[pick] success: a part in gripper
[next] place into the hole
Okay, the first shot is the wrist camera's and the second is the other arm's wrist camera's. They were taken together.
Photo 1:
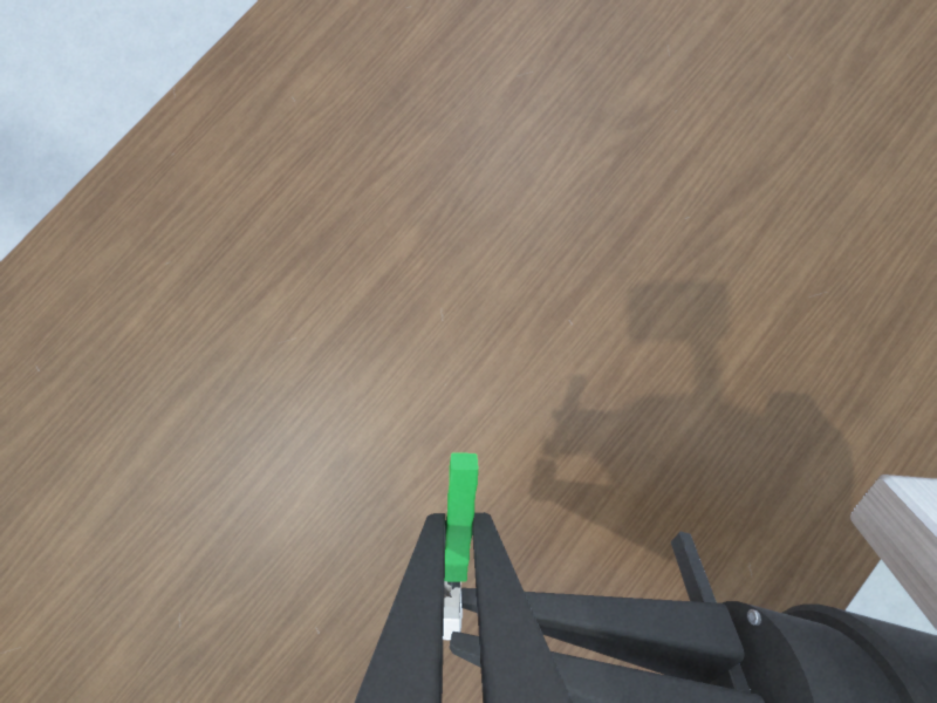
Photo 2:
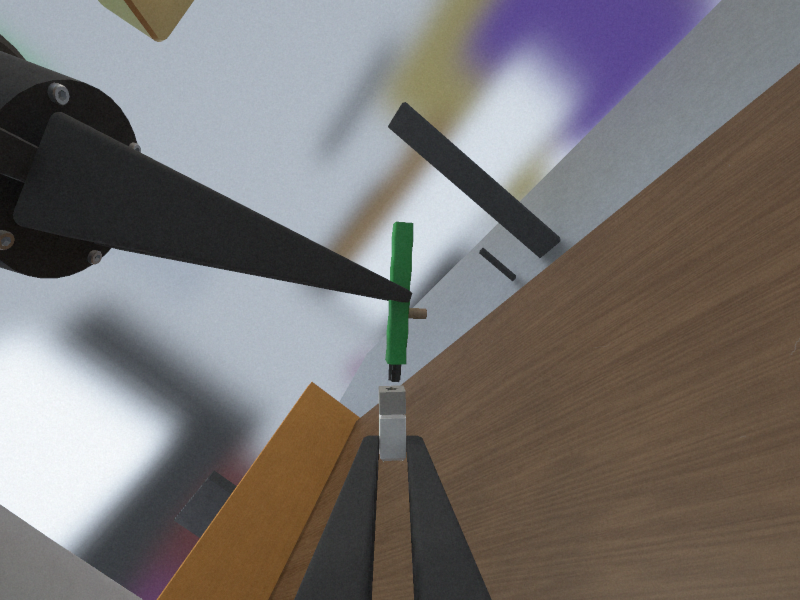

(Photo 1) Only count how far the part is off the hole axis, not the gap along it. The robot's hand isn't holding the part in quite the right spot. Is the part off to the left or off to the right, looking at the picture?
It's off to the right.

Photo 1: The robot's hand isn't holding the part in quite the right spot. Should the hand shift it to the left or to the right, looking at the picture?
It should shift it to the left.

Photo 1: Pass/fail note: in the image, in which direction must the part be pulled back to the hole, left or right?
Left

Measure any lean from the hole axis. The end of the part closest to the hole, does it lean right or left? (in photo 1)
It leans left.

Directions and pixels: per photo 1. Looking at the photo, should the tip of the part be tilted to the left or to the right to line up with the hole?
To the right.

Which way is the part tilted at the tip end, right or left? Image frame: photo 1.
Left

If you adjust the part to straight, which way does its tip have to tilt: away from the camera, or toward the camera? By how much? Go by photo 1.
Away from the camera, 3 degrees
